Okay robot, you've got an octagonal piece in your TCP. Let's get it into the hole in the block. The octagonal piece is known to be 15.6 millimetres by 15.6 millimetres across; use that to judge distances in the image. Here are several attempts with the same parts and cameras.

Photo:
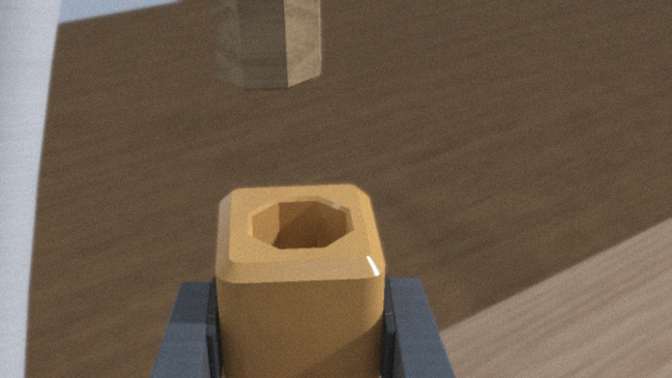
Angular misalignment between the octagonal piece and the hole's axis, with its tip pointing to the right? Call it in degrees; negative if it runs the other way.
1
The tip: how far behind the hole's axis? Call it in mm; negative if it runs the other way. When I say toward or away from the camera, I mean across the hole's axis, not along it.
-2.2
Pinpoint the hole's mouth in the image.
(299, 221)

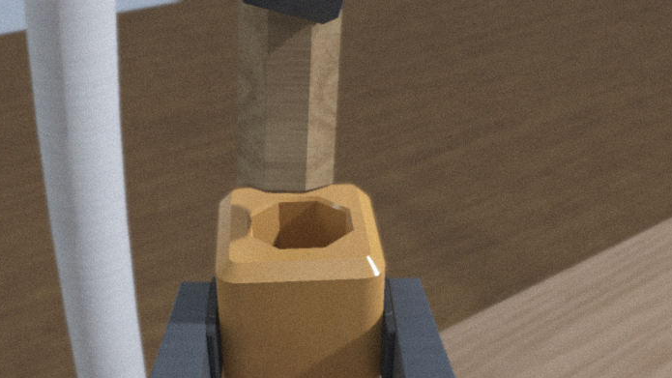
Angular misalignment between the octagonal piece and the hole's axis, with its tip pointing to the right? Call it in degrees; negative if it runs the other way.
-3
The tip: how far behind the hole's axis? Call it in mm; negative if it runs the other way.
-2.3
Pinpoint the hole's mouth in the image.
(299, 221)

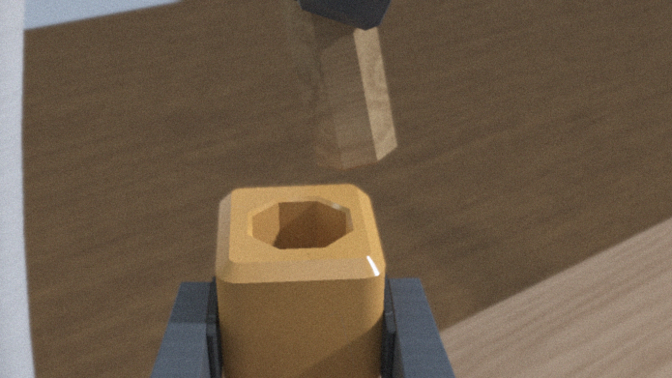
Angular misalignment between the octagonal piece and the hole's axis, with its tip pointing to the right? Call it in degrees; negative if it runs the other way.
11
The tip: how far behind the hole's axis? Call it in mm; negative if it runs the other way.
24.2
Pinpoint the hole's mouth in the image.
(299, 221)

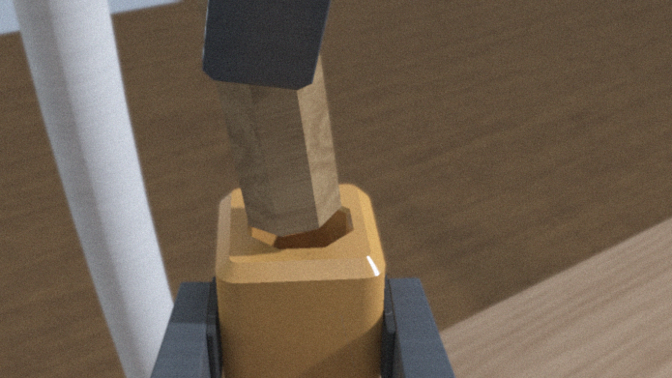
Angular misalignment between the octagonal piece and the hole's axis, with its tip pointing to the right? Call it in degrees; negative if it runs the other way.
7
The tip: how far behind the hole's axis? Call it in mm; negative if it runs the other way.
-3.2
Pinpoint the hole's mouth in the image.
(299, 221)

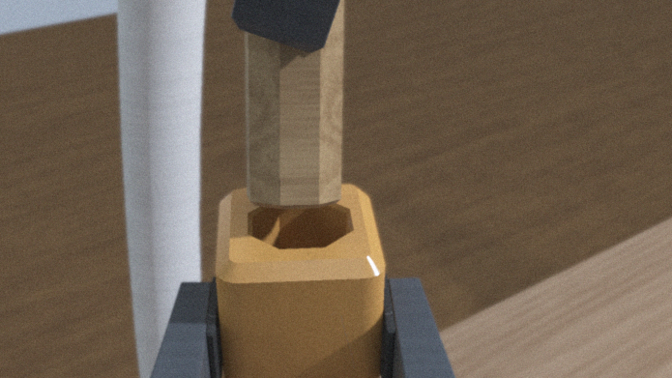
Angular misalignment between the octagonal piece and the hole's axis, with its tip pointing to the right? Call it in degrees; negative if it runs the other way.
-1
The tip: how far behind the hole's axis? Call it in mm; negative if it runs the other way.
1.5
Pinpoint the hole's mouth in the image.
(299, 221)

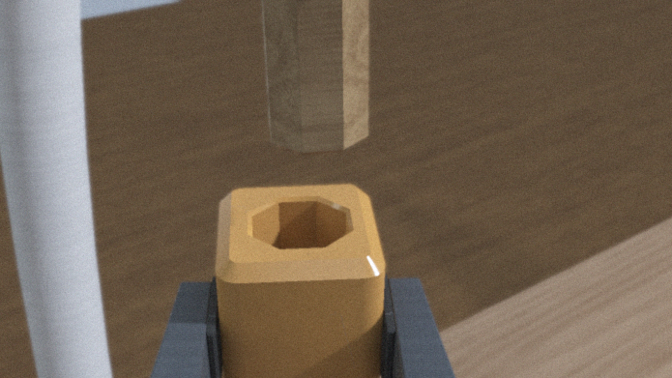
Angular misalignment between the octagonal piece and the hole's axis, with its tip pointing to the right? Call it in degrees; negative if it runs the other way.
1
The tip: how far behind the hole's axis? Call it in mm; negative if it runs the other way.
0.2
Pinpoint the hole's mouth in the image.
(299, 221)

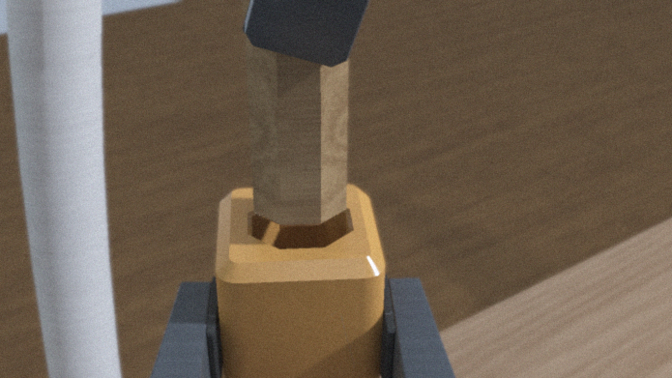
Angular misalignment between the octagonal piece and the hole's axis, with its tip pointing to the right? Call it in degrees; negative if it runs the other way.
0
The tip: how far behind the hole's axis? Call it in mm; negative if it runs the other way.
0.0
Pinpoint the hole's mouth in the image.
(299, 221)

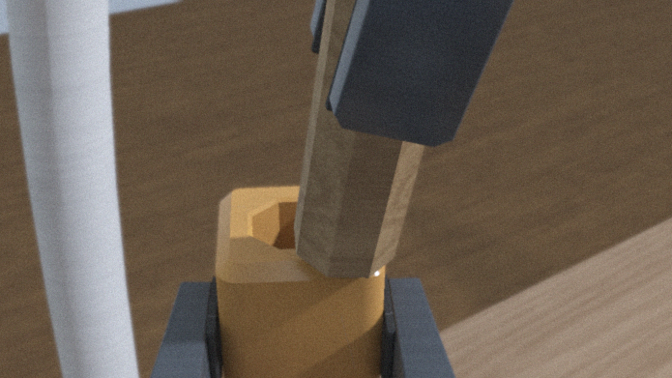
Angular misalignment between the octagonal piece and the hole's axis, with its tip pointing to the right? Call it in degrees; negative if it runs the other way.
-7
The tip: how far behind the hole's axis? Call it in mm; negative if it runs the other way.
-11.7
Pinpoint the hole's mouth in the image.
(299, 221)
